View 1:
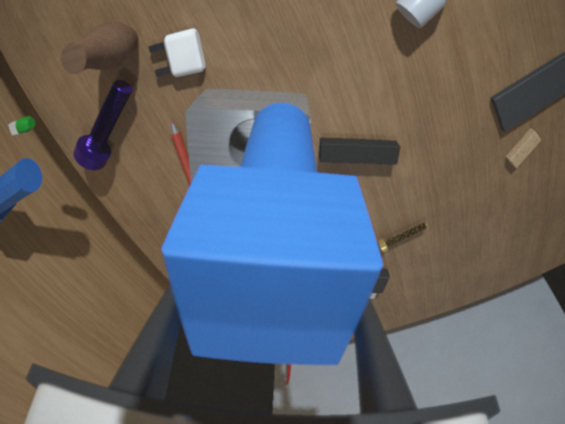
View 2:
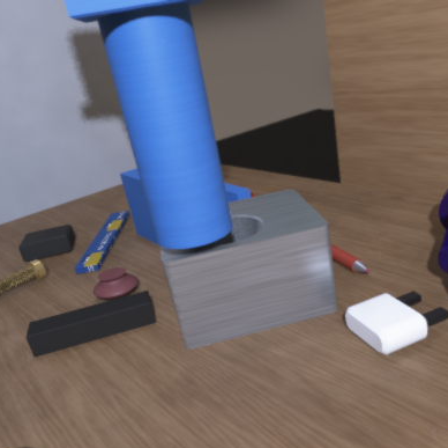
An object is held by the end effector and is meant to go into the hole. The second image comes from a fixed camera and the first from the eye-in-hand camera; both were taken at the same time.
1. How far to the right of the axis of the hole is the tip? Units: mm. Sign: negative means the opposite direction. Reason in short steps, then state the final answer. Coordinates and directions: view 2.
Tip at (195, 232), hole at (224, 229)
Gap along the axis ≈ 8.5 mm
Pushed straight in, it lands at (198, 247)
Its miss has a component of 29.5 px to the left
Scale that way ≈ 1.83 px/mm
Offset = 29.5 / 1.83 = 16.1 mm
=> -16.1

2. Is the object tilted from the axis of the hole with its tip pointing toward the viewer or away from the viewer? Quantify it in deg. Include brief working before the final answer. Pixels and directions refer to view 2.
If it were straight, the object would be seen about 70° from end-on
It's seen about 70° from end-on
Its back end leans 70 - 70 = 0°
=> 0°

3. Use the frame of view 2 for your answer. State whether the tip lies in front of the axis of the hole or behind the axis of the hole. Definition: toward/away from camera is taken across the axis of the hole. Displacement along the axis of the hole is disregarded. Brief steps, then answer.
View 2: tip at (195, 232), hole at (224, 229)
View 1: tip at (281, 130), hole at (257, 147)
Let g be the gap along the axis, d the offset away from view 2's camera, and s the offset to the right in view 2
s ≈ -16.2 mm
In view 2 it looks 1.3 mm out along the axis: 0.94 g + 0.34 d + 0.01 s = 1.3
In view 1 it looks -14.9 mm out along the axis: 0.44 g + 0.89 d + 0.11 s = -14.9
Solving: g = 8.4 mm, d = -18.9 mm
=> In front
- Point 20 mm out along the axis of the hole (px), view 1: (254, 159)
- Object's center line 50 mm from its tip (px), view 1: (278, 164)
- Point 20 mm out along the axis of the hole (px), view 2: (217, 195)
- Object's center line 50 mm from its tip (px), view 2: (172, 137)
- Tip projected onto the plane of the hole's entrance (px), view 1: (281, 125)
